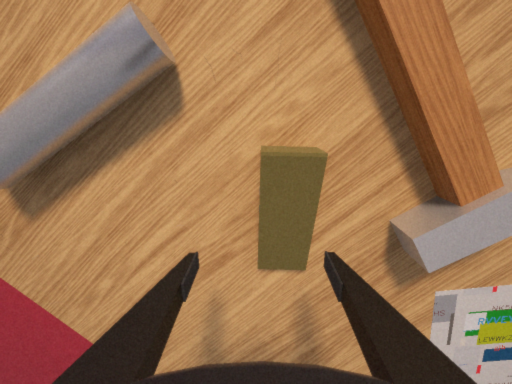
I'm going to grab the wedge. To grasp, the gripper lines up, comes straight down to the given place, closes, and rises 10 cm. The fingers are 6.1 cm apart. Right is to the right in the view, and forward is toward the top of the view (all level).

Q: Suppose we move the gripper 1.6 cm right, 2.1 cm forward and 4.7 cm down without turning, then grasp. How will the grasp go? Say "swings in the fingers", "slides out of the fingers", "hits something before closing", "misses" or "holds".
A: holds

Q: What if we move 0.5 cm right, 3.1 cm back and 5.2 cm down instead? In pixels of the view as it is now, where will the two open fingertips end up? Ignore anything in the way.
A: [226, 255] and [309, 254]

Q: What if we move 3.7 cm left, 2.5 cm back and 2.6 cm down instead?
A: [152, 269] and [250, 268]
